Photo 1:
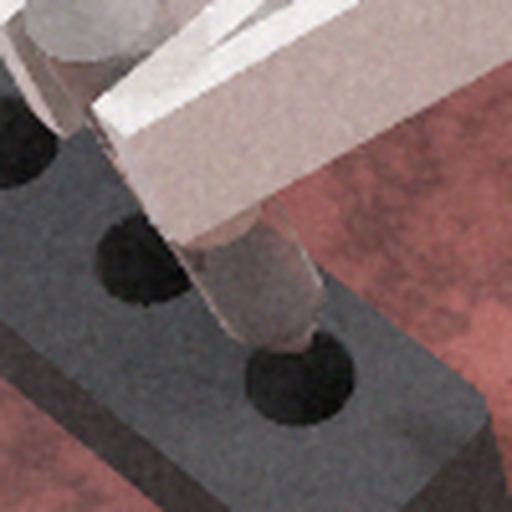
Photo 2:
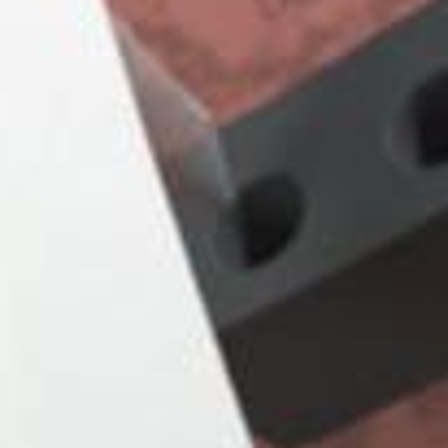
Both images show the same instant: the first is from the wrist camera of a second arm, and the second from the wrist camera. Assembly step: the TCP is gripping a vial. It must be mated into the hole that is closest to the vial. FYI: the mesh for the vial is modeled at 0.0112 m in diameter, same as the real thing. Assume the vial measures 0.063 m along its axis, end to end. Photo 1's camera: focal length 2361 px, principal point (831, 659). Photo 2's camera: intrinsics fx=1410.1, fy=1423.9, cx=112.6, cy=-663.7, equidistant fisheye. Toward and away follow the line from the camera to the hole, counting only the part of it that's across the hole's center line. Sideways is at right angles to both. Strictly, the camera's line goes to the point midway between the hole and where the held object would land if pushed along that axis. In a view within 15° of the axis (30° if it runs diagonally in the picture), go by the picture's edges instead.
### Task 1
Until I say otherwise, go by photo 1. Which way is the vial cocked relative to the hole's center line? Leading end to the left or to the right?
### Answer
right
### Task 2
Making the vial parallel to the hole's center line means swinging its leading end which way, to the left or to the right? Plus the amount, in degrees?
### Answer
5 degrees left
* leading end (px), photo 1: (296, 341)
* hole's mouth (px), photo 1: (300, 376)
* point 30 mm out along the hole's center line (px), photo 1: (243, 235)
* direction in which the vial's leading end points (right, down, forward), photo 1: [0.06, 0.31, 0.95]
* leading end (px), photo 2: (220, 202)
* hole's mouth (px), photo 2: (255, 221)
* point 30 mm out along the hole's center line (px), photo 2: (82, 84)
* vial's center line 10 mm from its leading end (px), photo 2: (167, 151)
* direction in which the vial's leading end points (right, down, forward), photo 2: [0.58, 0.80, 0.18]
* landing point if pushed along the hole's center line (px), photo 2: (256, 229)
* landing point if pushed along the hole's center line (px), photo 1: (308, 370)
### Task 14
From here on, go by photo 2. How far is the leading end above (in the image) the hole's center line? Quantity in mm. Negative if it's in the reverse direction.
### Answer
-0.6
